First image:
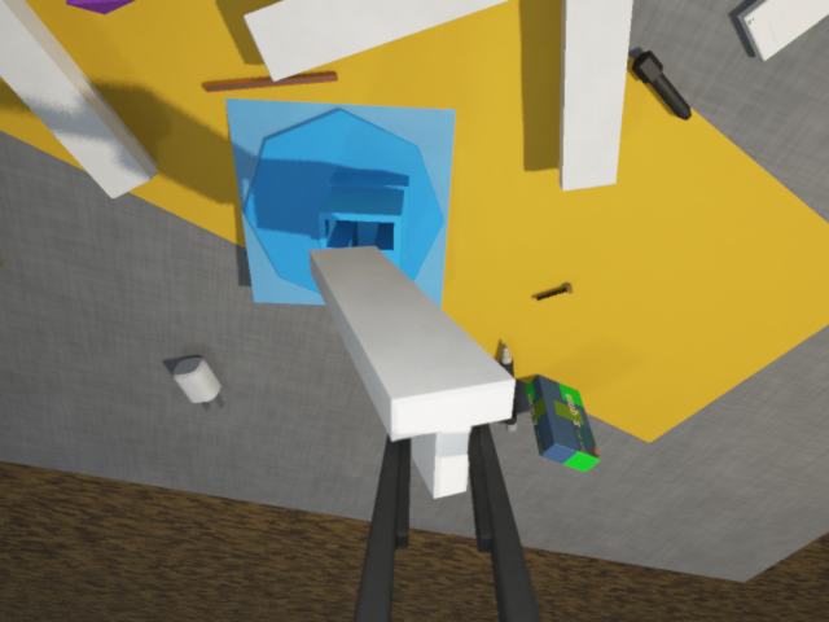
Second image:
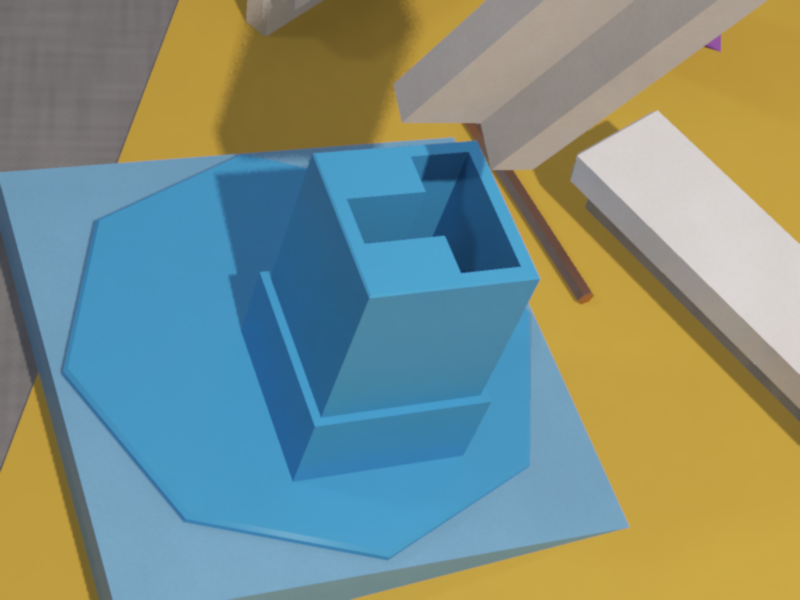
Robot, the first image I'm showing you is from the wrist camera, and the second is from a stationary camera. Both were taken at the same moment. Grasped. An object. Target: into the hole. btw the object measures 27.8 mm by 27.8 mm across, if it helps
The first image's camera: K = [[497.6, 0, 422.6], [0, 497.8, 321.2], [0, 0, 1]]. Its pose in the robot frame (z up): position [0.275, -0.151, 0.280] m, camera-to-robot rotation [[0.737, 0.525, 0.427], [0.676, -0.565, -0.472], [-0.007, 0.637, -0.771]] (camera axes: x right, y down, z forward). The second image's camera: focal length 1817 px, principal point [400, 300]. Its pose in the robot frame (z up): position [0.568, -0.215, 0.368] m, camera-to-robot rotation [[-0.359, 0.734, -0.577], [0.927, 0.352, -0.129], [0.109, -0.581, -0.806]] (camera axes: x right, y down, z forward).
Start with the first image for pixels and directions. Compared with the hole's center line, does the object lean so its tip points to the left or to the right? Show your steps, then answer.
Tip at [343, 279]
50 mm back along its center line: [372, 323]
If it were straight, that would be at [323, 342]
The difference has a component of 41.6 px to the right
At about 2.97 px/mm, that's 41.6 / 2.97 = 14.0 mm
Its rear end leans asin(14.0 / 50) = 16° that way, so its tip points to the left
Final answer: left
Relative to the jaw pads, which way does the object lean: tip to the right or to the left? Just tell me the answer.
left
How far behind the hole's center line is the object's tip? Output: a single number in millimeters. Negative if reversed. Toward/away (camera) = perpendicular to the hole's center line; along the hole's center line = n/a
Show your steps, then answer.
The first image: tip at [343, 279], hole at [360, 253]
The second image: tip at [456, 106], hole at [426, 214]
Let g be the gap along the axis, d the offset away from the first image's camera, and s the offset to the right in the first image
s ≈ -3.8 mm
In the first image it looks 12.6 mm out along the axis: 0.4 g + 0.92 d + 0.02 s = 12.6
In the second image it looks 21.8 mm out along the axis: 0.69 g - 0.25 d - 0.67 s = 21.8
Solving: g = 28.4 mm, d = 1.4 mm
Final answer: 1.4
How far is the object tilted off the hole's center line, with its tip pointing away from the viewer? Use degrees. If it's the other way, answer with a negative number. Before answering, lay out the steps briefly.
Tip at [343, 279]
50 mm back along its center line: [372, 323]
If it were straight, that would be at [323, 342]
The difference has a component of 27.0 px toward the viewer
At about 2.48 px/mm, that's 27.0 / 2.48 = 10.9 mm
Its rear end leans asin(10.9 / 50) = 13° that way, so its tip points away from the viewer
Final answer: 13
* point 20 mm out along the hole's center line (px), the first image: [355, 270]
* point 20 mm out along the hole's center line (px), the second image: [453, 149]
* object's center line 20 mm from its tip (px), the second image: [509, 62]
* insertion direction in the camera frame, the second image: [-0.26, 0.61, 0.75]
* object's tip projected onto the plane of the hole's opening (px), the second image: [418, 199]
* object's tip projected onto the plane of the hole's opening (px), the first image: [351, 253]
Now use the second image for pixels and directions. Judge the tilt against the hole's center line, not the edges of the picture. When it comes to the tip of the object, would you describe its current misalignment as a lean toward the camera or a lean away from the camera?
Away
